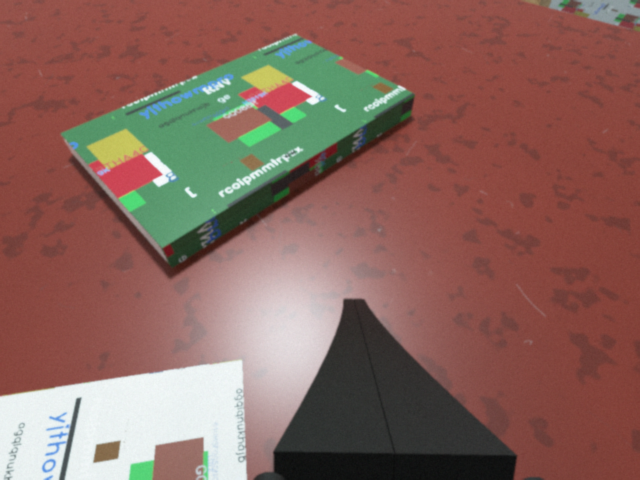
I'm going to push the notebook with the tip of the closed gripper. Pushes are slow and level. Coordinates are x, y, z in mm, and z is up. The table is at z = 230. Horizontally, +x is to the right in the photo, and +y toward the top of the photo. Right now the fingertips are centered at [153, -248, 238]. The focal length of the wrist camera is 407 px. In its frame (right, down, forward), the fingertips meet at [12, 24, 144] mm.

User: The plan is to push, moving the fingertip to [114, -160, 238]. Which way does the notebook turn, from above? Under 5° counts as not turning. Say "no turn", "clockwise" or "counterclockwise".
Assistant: no turn
